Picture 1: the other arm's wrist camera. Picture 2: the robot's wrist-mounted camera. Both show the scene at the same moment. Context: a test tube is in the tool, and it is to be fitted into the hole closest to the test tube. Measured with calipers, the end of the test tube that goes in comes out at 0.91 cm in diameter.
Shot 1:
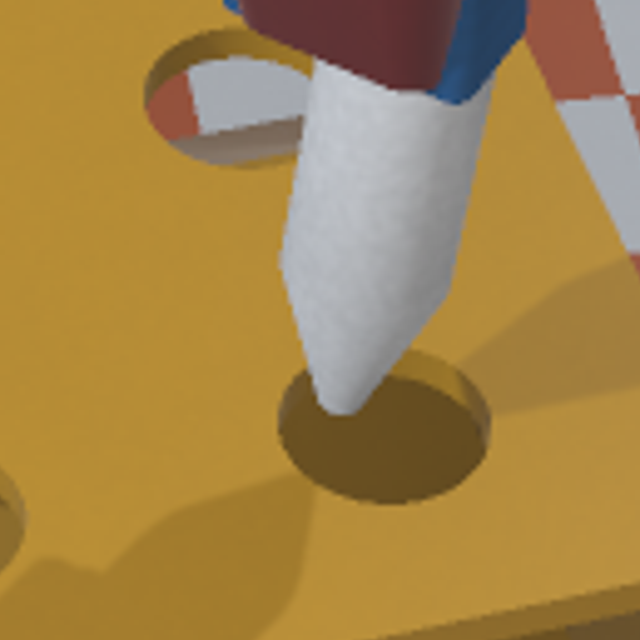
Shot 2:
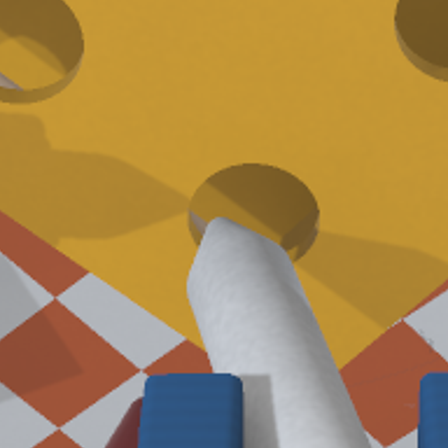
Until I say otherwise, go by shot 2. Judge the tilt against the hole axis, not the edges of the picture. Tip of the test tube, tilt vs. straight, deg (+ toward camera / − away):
-2.0°
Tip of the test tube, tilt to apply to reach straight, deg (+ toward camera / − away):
2.0°
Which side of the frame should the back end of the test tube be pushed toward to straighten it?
Left
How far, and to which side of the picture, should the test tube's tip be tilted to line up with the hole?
14.6° to the right
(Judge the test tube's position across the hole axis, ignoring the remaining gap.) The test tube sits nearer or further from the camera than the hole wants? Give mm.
Nearer, 1 mm.
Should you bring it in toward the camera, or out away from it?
Out away from it
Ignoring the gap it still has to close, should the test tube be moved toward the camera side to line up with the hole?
No
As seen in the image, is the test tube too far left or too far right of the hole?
Too far left
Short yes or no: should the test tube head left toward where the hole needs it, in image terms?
No
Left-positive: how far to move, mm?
-3 mm
